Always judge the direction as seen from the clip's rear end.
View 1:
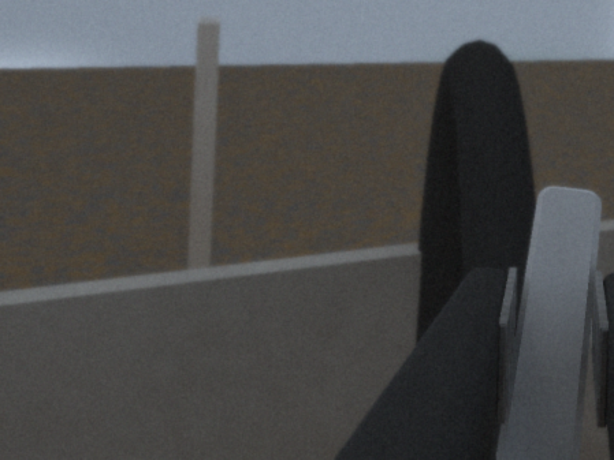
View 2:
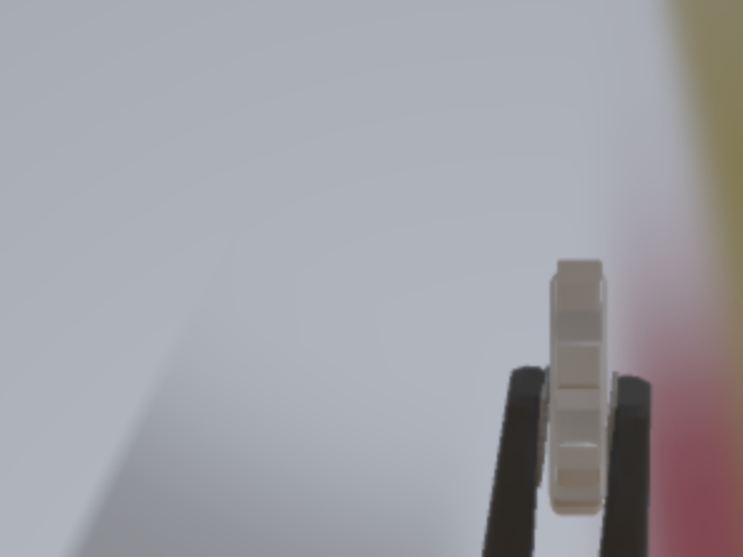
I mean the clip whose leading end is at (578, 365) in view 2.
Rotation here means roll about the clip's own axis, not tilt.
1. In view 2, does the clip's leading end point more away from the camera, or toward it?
toward
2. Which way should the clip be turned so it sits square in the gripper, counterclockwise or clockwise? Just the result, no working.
counterclockwise
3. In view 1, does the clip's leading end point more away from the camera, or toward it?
away
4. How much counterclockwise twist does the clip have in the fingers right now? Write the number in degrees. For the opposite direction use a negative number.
-5.5
